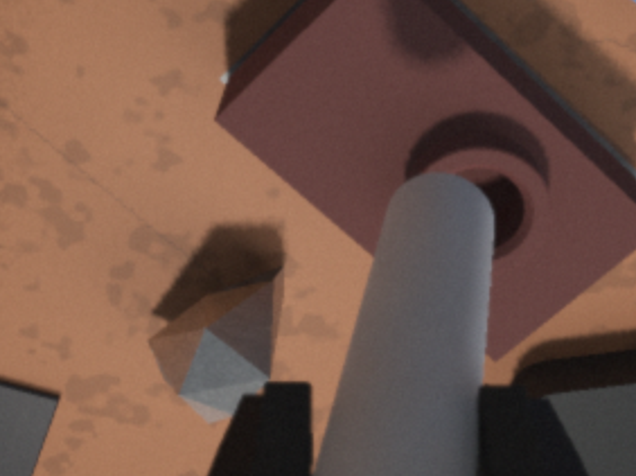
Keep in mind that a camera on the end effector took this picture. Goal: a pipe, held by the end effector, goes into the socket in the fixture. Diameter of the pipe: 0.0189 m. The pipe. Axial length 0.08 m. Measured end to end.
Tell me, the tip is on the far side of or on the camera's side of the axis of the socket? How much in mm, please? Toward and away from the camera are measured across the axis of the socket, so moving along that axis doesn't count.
16 mm to the camera's side
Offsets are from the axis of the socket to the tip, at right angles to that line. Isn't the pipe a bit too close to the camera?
Yes
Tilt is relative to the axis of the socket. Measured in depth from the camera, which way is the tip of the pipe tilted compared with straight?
Away from the camera
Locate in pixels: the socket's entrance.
(478, 214)
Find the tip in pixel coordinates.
(439, 221)
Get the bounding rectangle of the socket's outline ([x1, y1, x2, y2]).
[431, 172, 525, 255]
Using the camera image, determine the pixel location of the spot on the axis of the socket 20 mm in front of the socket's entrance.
(487, 265)
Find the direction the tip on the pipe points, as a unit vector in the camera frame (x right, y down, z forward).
[0.17, -0.34, 0.93]
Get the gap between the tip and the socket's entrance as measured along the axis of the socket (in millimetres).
29
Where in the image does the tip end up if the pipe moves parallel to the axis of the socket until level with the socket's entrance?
(431, 151)
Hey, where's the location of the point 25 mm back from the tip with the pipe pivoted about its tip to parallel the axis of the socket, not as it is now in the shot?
(449, 300)
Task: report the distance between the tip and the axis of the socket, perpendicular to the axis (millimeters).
17
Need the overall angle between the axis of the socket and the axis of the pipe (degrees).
8
